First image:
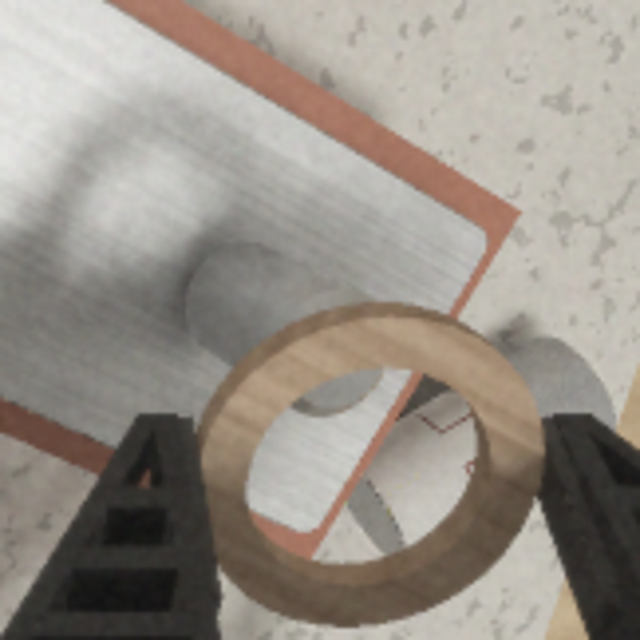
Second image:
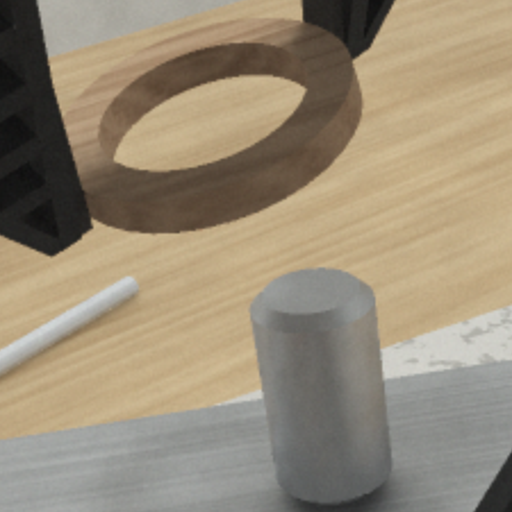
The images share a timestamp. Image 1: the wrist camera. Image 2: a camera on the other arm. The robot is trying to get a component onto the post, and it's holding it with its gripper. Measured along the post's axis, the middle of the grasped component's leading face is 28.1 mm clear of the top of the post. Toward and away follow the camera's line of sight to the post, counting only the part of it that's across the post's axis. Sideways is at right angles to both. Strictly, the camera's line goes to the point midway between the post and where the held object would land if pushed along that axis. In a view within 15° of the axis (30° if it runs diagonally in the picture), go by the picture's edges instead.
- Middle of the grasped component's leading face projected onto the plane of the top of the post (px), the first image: x=250, y=386
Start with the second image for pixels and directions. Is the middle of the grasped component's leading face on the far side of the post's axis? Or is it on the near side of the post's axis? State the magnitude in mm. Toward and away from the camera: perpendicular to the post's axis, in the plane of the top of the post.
Near side, 9 mm
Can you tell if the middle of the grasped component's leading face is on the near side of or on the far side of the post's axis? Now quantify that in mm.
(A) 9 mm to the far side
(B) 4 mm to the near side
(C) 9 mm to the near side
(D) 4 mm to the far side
C
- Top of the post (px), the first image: x=339, y=358
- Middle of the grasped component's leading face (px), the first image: x=356, y=461
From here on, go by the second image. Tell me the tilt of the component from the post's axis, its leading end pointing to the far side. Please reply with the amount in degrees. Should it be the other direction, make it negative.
11
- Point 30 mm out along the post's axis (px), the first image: x=468, y=433
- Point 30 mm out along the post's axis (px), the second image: x=284, y=89
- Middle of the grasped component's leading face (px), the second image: x=214, y=136
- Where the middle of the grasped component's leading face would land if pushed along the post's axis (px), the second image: x=246, y=329
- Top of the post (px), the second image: x=310, y=290
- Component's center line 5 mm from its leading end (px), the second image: x=202, y=104
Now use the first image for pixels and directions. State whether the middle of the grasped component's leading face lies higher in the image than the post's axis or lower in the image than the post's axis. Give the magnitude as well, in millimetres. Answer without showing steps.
Lower, 9 mm
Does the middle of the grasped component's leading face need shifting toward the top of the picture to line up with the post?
Yes
